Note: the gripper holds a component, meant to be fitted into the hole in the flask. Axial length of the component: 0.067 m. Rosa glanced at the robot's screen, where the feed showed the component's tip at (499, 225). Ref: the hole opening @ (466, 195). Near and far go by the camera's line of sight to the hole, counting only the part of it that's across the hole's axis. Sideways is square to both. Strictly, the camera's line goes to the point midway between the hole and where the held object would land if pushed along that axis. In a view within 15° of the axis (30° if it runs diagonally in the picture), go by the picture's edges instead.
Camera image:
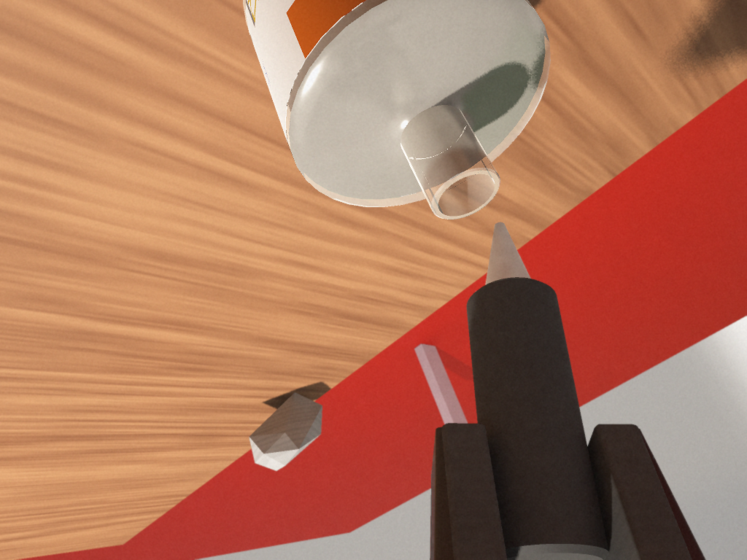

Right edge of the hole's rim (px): (493, 180)
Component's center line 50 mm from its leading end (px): (533, 453)
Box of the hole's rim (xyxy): [438, 174, 494, 216]
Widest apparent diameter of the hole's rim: 62 px
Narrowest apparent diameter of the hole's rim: 34 px
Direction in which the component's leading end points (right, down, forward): [0.01, -0.82, 0.57]
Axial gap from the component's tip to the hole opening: 7.9 mm
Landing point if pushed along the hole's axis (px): (484, 198)
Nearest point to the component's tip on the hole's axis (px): (481, 223)
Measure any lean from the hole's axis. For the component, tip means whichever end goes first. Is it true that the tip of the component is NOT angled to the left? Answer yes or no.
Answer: yes
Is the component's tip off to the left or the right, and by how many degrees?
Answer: The right, 16°
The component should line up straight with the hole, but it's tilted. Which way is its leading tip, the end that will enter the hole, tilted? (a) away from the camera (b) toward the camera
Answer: a
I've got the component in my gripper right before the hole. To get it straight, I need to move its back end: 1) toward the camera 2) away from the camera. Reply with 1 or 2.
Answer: 2
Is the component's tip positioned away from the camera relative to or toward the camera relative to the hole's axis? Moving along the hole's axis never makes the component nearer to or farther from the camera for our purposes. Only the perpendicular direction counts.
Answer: Away
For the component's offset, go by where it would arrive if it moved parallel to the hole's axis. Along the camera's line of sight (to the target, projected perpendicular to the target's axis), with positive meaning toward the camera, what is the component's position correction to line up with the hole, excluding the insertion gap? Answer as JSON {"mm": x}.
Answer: {"mm": 4.5}
